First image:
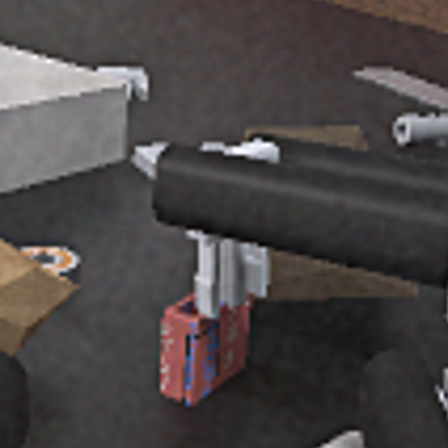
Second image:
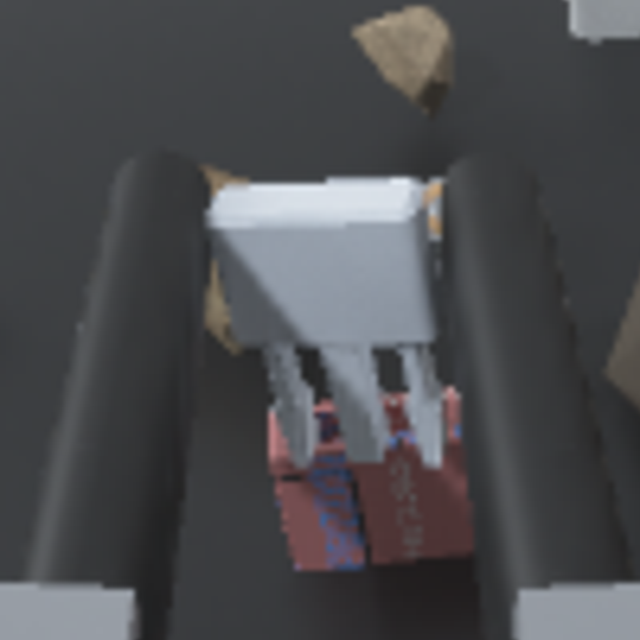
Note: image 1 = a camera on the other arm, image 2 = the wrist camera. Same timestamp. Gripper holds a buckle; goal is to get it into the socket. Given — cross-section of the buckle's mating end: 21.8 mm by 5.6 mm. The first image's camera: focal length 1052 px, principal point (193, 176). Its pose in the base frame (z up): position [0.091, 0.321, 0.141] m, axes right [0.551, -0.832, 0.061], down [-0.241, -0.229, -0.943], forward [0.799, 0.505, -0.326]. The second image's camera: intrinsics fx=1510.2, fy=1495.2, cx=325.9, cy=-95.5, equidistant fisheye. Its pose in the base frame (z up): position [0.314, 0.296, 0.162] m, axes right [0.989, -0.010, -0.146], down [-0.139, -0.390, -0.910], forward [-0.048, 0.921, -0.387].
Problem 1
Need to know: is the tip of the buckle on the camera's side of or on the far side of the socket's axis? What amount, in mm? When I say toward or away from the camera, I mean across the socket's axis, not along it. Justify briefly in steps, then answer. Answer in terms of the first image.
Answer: The first image: tip at (232, 303), socket at (209, 298)
The second image: tip at (370, 451), socket at (366, 421)
Let g be the gap along the axis, d the offset away from the first image's camera, and s the offset to the right in the first image
s ≈ 6.0 mm
In the first image it looks -0.7 mm out along the axis: 0.9 g + 0.43 d - 0.01 s = -0.7
In the second image it looks -0.3 mm across the axis (right is positive): 0.91 d + 0.42 s = -0.3
Solving: g = 0.8 mm, d = -3.1 mm
=> Camera's side, 3.1 mm
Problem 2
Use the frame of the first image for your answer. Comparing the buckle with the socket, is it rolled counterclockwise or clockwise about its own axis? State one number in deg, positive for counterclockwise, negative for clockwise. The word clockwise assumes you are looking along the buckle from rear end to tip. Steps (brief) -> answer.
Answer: Across its tip, its midline runs from (224, 299) to (240, 306)
Matched to the socket, that would run from (223, 300) to (242, 305)
So it's rolled about 13° clockwise
=> -13
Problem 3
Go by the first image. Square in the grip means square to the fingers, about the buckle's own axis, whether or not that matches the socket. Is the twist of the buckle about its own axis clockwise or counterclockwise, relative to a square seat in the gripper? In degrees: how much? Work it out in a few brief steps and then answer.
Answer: Across its tip, its midline runs from (224, 299) to (240, 306)
Square in the fingers, that would run from (223, 300) to (242, 305)
So it's rolled about 13° clockwise
=> Clockwise, 13°
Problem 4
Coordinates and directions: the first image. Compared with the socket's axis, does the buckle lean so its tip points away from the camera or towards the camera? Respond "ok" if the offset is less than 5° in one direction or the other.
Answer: ok
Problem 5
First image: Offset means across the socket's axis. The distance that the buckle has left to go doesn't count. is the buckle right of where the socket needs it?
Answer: yes
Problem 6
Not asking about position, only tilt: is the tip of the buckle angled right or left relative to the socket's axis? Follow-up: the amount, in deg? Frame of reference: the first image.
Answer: Right, 4°
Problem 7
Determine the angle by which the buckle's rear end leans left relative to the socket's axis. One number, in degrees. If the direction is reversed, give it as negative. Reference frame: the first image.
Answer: 4
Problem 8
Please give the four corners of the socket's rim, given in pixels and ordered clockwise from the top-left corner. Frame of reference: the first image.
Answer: (174, 309), (222, 281), (242, 287), (195, 317)
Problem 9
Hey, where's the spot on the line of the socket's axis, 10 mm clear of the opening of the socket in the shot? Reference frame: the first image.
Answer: (212, 263)
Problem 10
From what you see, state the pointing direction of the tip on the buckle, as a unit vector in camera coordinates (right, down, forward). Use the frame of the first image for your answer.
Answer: [0.00, 0.94, 0.33]
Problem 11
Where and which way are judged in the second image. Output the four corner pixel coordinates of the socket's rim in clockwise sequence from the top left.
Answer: (283, 415), (449, 395), (453, 427), (282, 447)
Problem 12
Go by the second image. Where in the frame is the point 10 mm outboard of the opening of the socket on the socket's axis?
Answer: (356, 367)
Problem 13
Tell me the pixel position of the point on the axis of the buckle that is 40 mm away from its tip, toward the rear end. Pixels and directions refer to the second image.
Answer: (310, 199)
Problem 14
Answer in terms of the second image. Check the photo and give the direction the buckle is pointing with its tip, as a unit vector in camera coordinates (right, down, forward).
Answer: [0.19, 0.92, 0.34]
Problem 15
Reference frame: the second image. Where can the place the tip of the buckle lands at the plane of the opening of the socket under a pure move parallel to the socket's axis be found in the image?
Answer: (371, 455)
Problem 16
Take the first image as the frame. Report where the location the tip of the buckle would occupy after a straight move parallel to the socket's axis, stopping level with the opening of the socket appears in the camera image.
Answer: (232, 305)
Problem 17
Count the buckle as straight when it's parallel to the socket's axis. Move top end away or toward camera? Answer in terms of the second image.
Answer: toward
